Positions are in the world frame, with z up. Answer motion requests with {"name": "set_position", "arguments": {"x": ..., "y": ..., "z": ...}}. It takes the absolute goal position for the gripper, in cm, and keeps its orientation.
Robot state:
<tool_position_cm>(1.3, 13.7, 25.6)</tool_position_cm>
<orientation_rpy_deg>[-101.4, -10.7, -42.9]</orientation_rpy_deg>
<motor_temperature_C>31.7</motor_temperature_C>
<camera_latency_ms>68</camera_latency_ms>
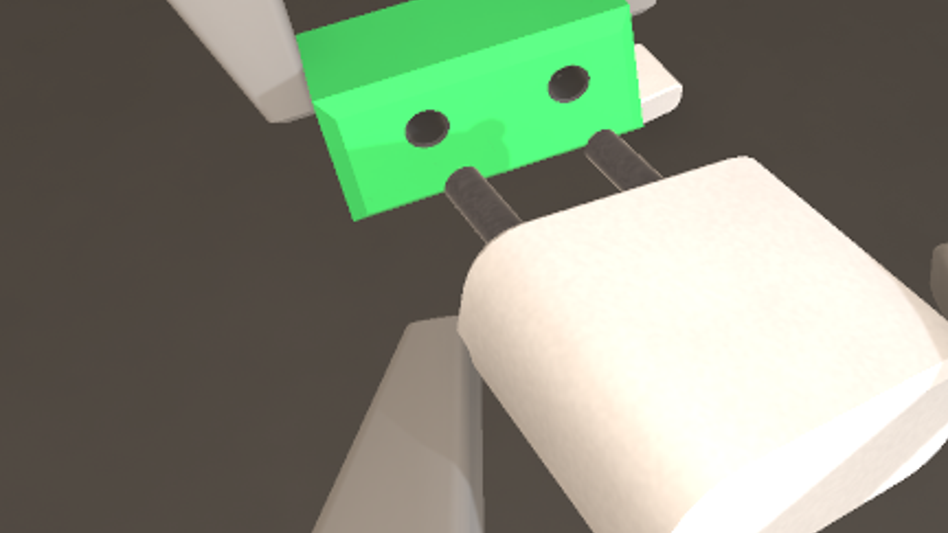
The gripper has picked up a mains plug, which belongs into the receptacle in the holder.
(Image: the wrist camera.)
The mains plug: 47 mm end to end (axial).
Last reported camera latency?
68 ms

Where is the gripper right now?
(1.3, 13.7, 25.6)
